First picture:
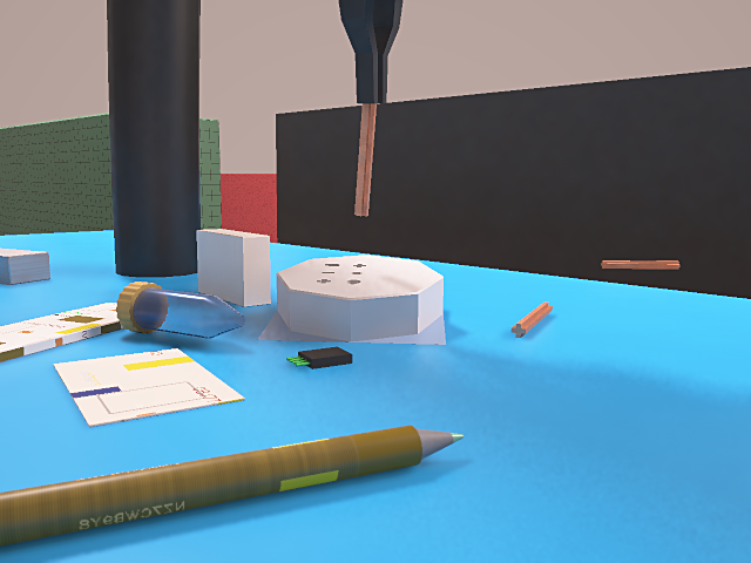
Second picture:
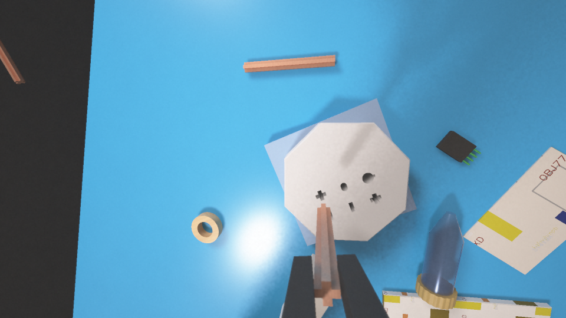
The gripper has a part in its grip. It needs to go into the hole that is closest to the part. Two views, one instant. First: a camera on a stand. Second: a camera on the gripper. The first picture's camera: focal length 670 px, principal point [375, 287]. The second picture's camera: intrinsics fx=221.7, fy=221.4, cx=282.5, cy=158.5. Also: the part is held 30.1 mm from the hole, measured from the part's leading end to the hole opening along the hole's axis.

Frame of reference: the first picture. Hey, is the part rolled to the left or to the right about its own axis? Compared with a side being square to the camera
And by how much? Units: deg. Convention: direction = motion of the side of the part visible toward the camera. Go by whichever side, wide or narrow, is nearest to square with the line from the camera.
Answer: Can't tell exactly from this view: probably between 38 degrees left and 4 degrees right. A closer look or another angle would help.
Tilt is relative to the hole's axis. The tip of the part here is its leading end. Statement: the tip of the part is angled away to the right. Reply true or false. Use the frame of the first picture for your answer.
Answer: false
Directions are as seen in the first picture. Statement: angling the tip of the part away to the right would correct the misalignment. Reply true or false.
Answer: true
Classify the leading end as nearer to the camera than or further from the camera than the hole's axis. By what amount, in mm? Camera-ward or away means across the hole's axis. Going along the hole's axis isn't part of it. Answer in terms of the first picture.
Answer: 0 mm
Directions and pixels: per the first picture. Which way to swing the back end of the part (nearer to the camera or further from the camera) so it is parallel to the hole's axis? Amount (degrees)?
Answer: nearer, 3 degrees
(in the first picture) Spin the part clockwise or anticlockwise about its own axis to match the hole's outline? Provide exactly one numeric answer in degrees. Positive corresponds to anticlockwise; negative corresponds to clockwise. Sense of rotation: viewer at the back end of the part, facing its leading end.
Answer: 18
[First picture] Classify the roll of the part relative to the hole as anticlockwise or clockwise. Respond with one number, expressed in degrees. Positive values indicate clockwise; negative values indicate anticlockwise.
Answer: 18
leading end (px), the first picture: [361, 215]
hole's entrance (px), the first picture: [359, 265]
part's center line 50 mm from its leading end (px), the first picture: [367, 127]
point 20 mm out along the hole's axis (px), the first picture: [359, 232]
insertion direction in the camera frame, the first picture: [0.00, 0.96, 0.28]
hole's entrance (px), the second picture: [320, 195]
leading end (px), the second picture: [323, 209]
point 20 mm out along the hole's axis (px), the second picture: [323, 205]
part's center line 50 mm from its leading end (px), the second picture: [325, 252]
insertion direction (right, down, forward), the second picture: [0.09, -0.15, 0.98]
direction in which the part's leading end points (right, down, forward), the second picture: [0.17, -0.11, 0.98]
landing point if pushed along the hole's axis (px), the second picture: [320, 194]
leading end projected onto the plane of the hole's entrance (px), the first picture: [361, 265]
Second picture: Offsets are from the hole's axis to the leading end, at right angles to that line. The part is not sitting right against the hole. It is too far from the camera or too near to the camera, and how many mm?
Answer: Too near to the camera, by 1 mm.
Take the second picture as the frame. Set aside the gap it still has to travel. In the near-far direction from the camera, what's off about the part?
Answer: It's too near the camera.
